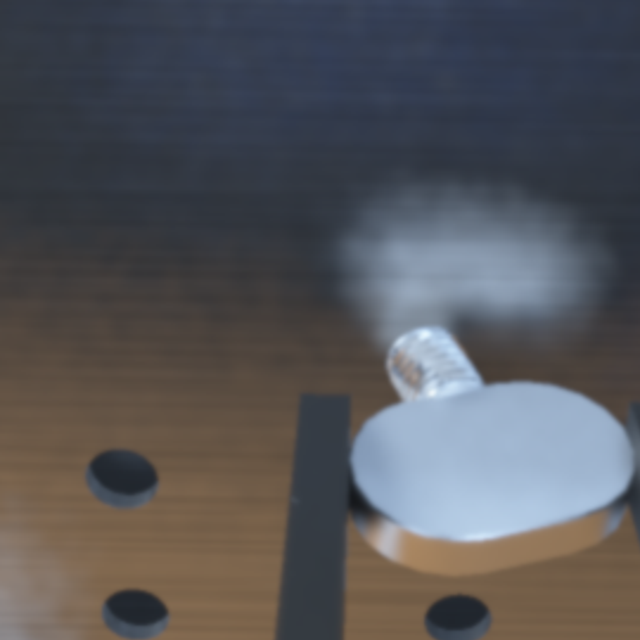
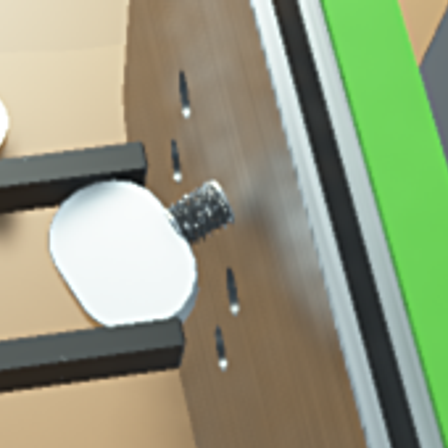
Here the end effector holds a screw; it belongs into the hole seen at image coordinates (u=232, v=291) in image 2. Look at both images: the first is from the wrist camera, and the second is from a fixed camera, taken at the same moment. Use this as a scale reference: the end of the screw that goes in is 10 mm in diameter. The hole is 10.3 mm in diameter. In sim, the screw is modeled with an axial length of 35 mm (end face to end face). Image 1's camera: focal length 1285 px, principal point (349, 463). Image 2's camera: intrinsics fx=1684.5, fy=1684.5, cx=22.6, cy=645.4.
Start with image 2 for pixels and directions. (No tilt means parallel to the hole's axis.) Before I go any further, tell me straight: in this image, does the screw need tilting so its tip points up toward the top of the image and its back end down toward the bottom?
No
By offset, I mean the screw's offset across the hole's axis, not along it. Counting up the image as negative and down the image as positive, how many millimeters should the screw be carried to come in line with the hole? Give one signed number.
+17.9 mm
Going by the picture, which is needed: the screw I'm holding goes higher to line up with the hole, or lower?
lower
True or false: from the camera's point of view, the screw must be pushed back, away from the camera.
True
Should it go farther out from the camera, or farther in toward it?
Farther out from the camera, 15.3 mm.
